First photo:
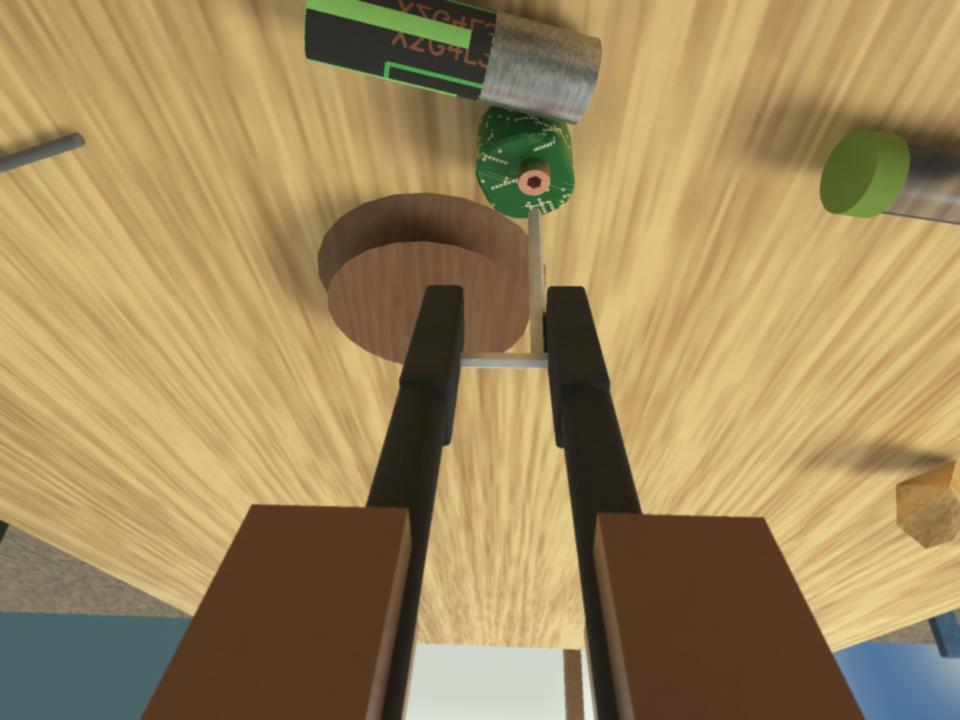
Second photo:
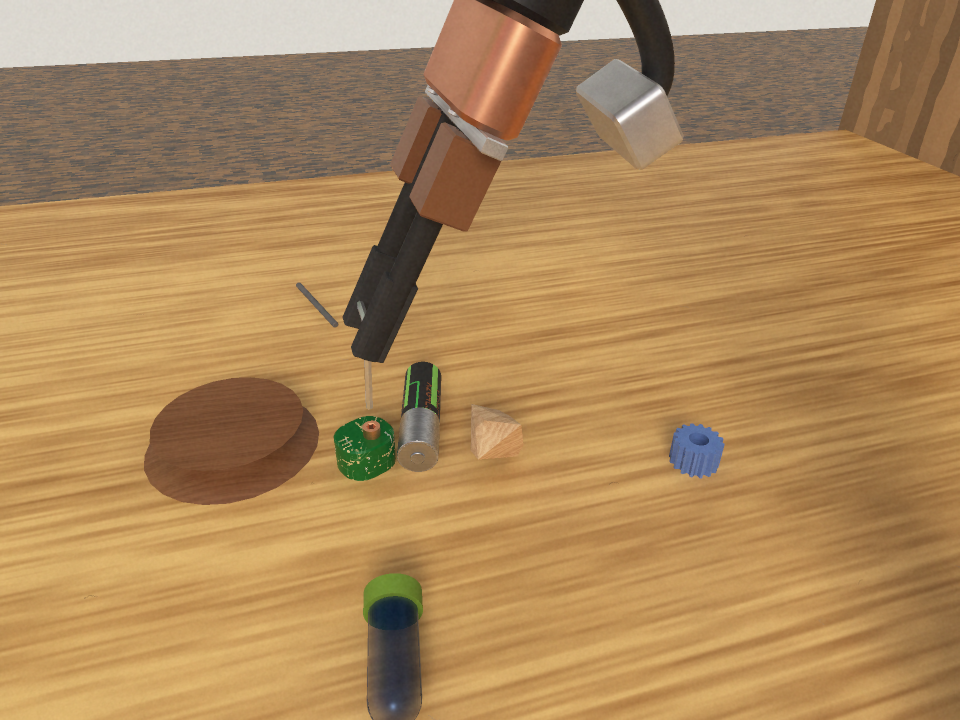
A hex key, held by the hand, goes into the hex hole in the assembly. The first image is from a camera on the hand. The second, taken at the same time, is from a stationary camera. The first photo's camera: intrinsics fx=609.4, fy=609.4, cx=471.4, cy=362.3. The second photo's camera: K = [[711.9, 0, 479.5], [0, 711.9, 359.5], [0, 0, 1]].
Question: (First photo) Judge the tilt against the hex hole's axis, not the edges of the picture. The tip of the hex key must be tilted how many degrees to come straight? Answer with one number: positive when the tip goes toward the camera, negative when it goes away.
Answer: +3°

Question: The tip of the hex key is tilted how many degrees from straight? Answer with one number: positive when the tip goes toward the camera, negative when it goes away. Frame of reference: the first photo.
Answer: -3°

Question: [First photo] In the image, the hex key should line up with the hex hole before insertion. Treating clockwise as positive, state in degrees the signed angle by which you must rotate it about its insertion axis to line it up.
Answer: -23°

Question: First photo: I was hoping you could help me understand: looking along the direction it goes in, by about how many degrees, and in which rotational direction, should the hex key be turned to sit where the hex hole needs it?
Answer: 23° counterclockwise
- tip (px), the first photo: (534, 212)
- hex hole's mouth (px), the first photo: (534, 183)
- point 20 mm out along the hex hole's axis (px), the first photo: (535, 235)
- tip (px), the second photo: (369, 407)
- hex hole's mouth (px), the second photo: (371, 426)
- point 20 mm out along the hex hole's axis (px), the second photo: (368, 394)
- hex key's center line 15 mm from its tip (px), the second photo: (368, 382)
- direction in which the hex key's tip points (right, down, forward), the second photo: [-0.05, 0.83, 0.55]
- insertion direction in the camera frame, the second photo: [-0.01, 0.83, 0.56]
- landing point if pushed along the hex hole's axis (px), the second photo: (371, 426)
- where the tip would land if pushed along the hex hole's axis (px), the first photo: (534, 183)

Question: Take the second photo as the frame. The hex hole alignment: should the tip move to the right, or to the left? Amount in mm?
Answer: 0.0 mm

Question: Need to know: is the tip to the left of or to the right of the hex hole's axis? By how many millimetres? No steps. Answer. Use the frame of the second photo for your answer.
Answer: 0.0 mm
